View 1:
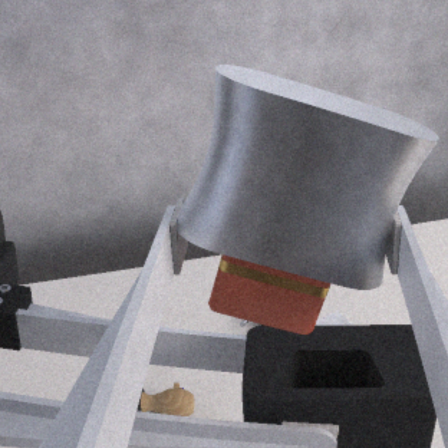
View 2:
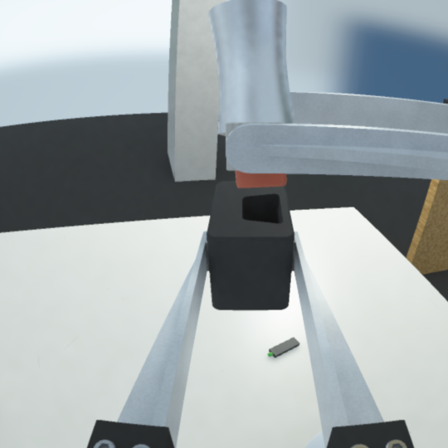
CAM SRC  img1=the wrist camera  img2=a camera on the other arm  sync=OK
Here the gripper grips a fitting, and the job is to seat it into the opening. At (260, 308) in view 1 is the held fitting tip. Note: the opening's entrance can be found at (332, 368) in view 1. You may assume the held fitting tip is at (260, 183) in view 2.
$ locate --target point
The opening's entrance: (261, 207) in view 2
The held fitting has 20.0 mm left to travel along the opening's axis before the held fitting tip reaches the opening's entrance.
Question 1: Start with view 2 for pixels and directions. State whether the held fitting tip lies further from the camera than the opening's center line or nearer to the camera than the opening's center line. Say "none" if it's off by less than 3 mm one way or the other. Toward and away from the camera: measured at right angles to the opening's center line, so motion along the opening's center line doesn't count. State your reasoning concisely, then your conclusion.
View 2: tip at (260, 183), opening at (261, 207)
View 1: tip at (260, 308), opening at (332, 368)
Let g be the gap along the axis, d the offset away from view 2's camera, and s the offset to the right in view 2
s ≈ -0.5 mm
In view 2 it looks 8.7 mm out along the axis: 0.89 g + 0.46 d = 8.7
In view 1 it looks -19.8 mm across the axis (right is positive): 1.0 d + 0.06 s = -19.8
Solving: g = 20.0 mm, d = -19.8 mm
Final answer: Nearer
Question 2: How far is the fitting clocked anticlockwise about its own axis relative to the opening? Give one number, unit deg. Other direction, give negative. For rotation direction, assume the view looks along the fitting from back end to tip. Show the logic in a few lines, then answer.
Across its tip, its midline runs from (238, 184) to (282, 181)
Matched to the opening, that would run from (238, 184) to (282, 181)
So it's rolled about 0°
Final answer: 0
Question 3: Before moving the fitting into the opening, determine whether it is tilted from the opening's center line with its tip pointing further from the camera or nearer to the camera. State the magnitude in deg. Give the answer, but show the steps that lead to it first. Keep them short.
If it were straight, the fitting would be seen about 67° from end-on
It's seen about 84° from end-on
Its back end leans 84 - 67 = 17° further from the camera, so its tip points nearer to the camera
Final answer: 17 deg nearer
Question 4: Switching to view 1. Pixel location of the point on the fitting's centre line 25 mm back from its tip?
(288, 225)
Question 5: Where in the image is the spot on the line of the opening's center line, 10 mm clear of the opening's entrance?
(333, 340)
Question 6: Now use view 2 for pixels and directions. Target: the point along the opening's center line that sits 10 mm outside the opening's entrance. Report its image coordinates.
(261, 186)
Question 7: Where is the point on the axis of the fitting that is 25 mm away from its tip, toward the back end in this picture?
(255, 113)
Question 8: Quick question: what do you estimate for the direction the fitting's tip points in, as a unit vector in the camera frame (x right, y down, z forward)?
[0.08, 0.96, 0.26]
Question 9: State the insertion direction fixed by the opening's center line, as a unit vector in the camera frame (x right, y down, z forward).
[0.00, 0.85, 0.53]
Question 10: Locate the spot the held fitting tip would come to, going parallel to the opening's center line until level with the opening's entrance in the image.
(260, 231)
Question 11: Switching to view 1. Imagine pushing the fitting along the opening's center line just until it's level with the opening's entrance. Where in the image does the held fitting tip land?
(262, 366)
